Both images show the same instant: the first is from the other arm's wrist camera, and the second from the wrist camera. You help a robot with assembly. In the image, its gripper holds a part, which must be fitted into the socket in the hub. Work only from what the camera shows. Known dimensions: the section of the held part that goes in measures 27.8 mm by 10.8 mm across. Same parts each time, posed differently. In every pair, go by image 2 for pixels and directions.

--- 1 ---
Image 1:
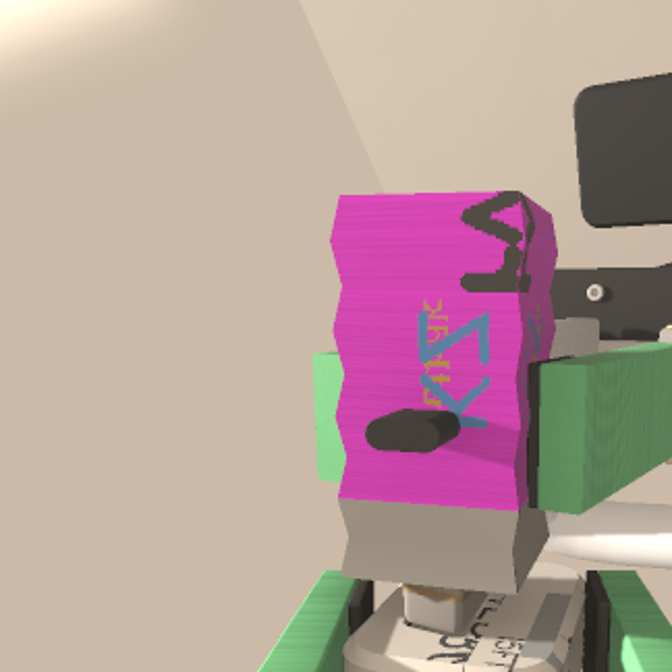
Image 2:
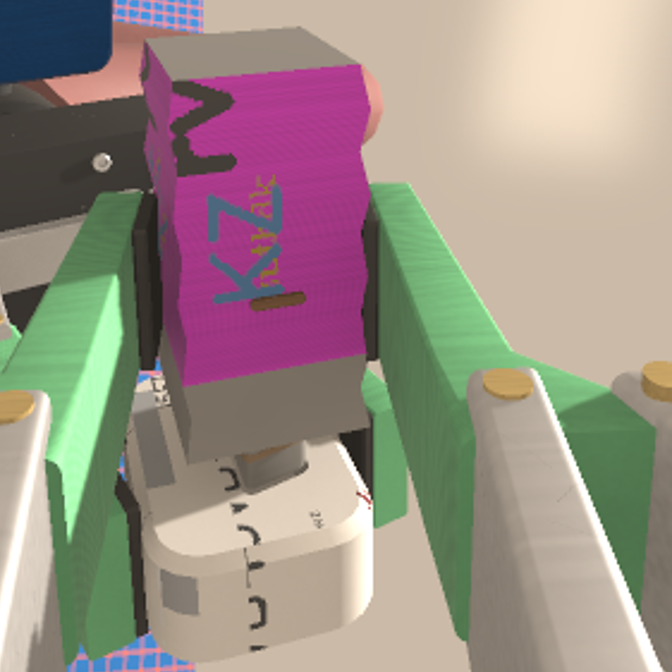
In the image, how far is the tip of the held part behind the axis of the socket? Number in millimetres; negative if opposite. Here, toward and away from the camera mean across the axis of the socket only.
0
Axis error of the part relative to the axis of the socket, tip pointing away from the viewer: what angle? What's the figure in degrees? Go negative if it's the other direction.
1
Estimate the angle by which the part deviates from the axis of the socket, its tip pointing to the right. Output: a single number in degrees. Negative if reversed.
0
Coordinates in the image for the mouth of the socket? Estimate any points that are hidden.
x=257, y=432

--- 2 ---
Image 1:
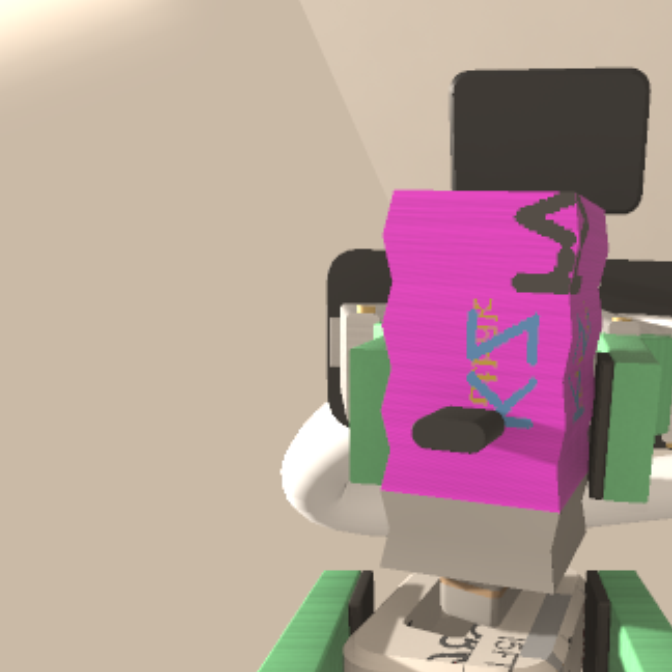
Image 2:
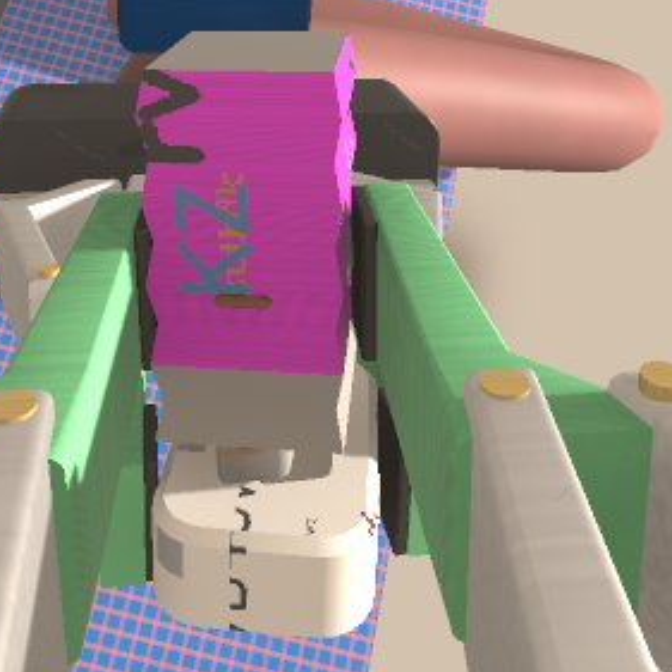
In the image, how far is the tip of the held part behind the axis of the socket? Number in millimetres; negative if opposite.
-3
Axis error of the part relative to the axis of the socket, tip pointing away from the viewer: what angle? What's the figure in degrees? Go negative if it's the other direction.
-2
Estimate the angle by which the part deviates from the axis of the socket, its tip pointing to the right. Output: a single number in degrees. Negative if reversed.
2
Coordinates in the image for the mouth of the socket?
x=300, y=427

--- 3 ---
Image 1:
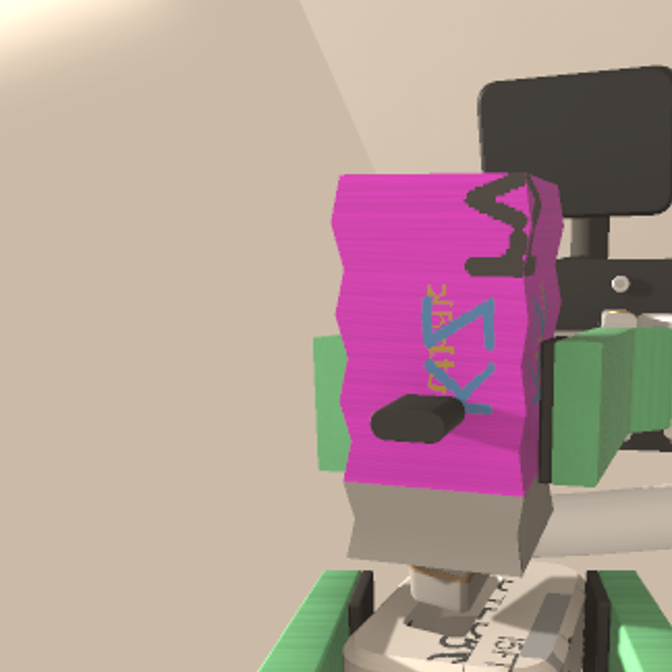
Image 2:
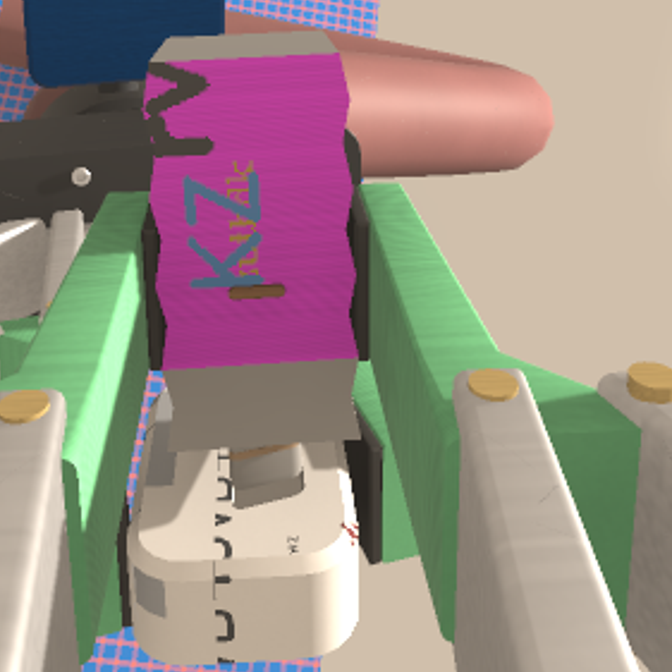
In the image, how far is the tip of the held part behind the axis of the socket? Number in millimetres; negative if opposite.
-3
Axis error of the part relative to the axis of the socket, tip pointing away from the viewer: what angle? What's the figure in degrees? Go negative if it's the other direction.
-4
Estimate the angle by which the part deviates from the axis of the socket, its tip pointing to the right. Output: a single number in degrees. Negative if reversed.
1
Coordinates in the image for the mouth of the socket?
x=266, y=447
